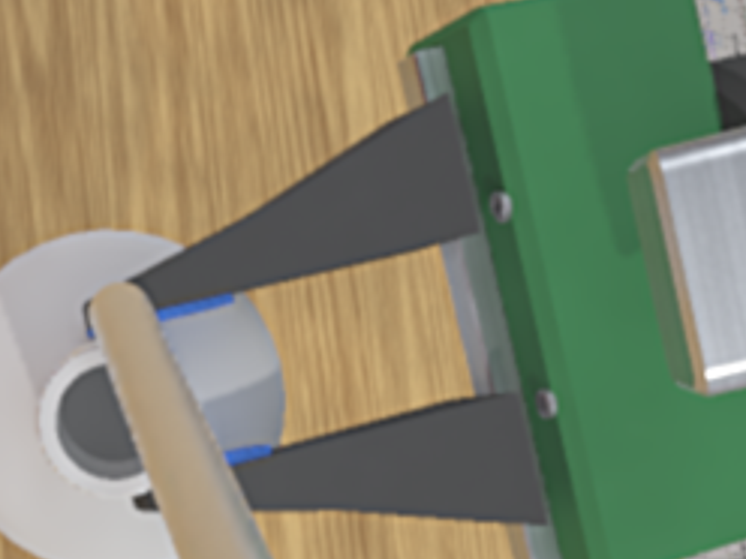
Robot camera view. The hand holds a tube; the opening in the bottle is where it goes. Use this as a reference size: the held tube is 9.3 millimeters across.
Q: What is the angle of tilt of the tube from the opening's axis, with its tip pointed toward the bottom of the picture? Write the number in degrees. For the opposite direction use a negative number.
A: -16
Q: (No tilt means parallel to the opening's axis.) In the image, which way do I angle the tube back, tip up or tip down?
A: Tip down
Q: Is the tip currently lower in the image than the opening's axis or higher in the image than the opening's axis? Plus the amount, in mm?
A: 16.4 mm higher
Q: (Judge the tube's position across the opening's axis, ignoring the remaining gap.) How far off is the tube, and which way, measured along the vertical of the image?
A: 16.4 mm toward the top
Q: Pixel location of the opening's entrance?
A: (114, 422)
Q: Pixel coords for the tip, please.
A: (120, 312)
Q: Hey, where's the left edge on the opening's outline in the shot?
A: (55, 422)
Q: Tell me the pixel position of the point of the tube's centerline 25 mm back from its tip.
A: (142, 365)
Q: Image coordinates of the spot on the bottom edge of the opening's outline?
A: (115, 480)
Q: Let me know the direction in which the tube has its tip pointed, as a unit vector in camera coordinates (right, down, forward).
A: [-0.24, -0.41, 0.88]
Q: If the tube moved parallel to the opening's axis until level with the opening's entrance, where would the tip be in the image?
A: (120, 312)
